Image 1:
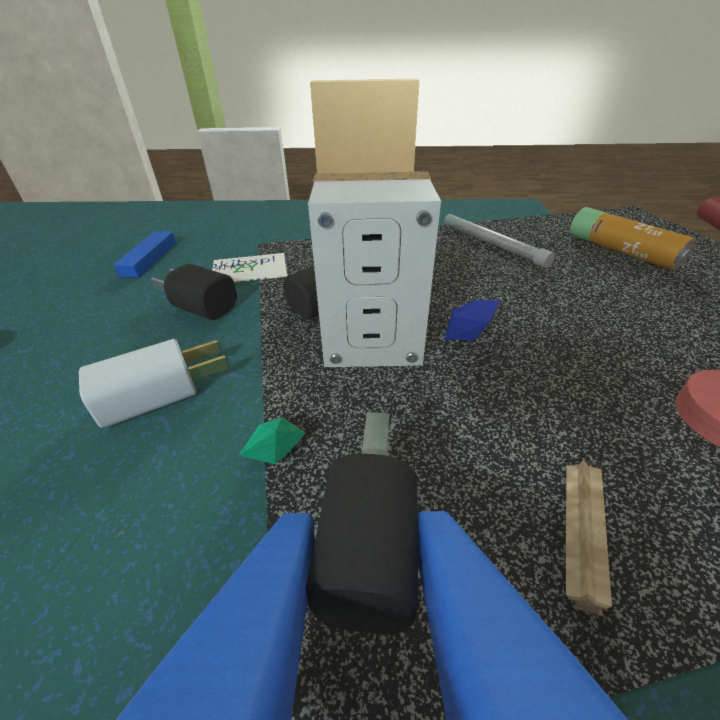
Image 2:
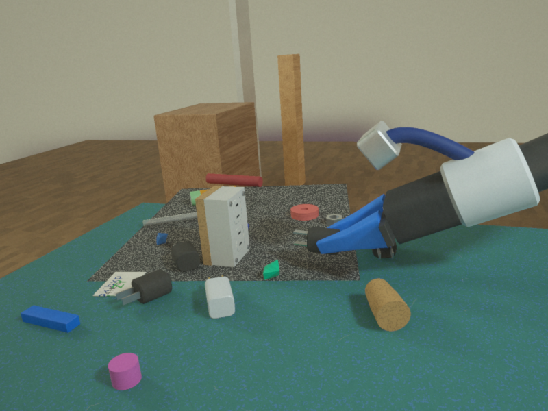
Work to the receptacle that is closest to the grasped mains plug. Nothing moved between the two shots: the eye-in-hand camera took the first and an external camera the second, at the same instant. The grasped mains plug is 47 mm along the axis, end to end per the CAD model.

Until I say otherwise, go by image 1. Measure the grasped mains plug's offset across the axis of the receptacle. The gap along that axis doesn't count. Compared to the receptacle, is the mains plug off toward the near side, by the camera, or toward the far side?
Toward the near side, 5.6 mm.
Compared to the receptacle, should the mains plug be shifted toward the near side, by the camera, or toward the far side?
Toward the far side, 5.6 mm.
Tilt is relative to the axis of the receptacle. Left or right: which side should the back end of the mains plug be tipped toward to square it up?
Right
